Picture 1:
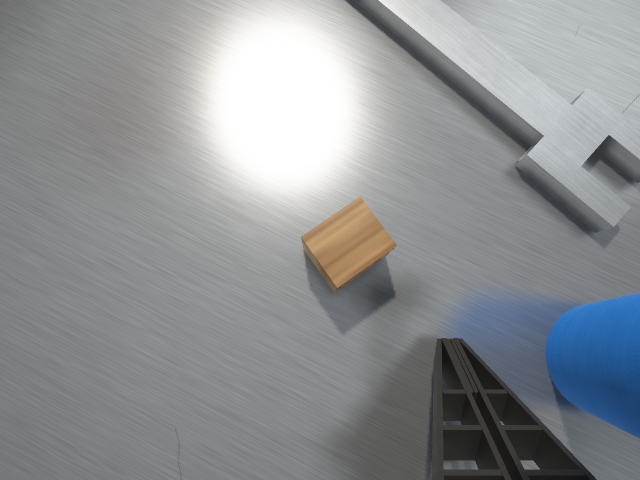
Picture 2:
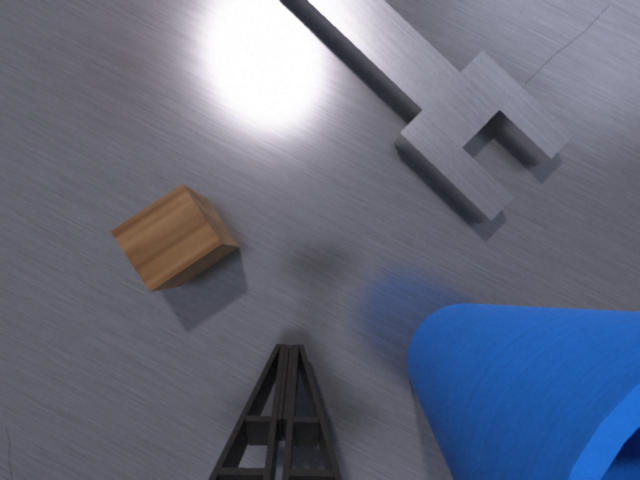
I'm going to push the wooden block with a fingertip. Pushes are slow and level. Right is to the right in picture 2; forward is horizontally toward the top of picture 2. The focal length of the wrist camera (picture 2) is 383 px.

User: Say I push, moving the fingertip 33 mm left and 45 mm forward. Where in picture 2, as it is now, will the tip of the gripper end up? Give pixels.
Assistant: (203, 234)

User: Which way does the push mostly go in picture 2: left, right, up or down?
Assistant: up

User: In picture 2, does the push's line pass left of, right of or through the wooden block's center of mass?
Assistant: Right of it

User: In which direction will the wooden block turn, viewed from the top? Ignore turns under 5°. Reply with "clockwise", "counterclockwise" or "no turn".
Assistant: counterclockwise
